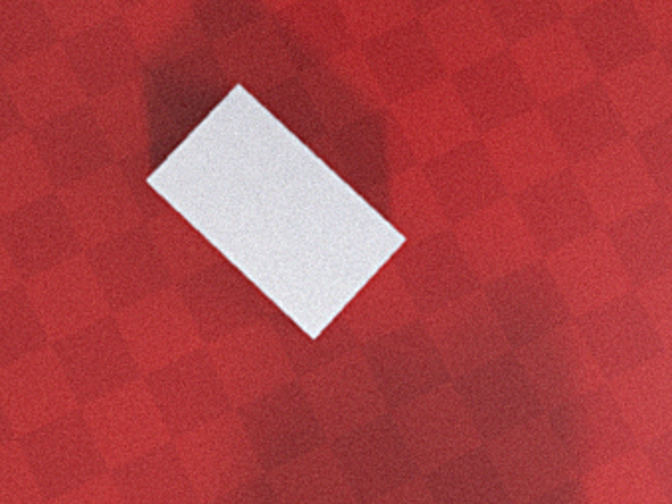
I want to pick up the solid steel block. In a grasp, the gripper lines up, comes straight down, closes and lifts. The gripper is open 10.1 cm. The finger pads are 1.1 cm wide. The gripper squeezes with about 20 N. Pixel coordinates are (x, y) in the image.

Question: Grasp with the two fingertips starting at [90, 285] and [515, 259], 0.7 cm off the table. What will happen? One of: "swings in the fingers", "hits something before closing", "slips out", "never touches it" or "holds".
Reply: slips out
